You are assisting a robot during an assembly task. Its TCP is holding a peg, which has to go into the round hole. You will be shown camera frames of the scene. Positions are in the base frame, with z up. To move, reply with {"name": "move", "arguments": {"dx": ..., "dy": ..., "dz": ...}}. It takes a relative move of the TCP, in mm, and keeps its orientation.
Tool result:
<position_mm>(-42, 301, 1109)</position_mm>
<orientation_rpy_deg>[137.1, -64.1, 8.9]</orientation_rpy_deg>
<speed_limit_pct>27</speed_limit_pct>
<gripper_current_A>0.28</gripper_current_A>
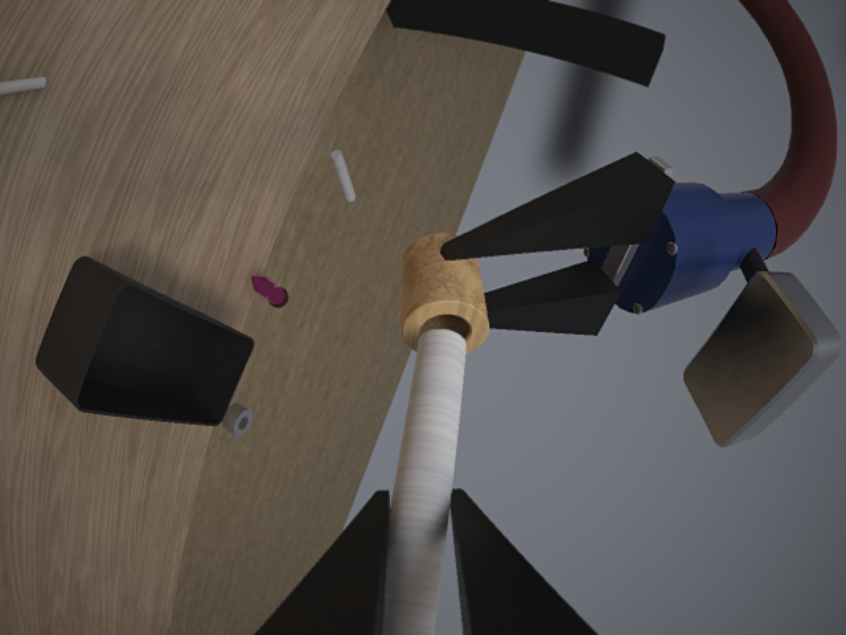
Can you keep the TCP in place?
{"name": "move", "arguments": {"dx": 0, "dy": 0, "dz": 0}}
